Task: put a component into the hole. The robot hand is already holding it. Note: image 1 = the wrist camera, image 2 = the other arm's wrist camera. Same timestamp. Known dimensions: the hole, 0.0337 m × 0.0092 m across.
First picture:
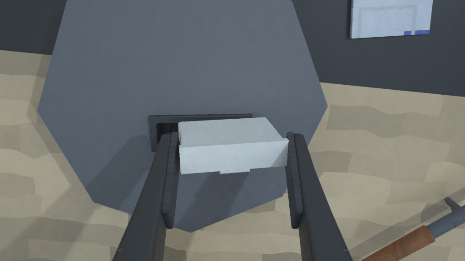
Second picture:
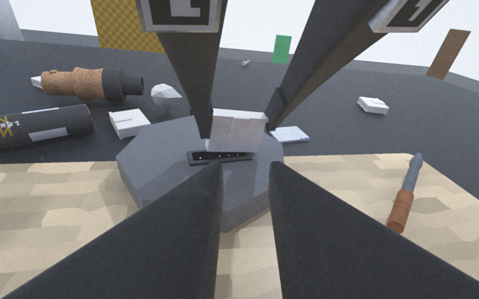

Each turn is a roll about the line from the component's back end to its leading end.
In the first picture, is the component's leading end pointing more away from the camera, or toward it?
away
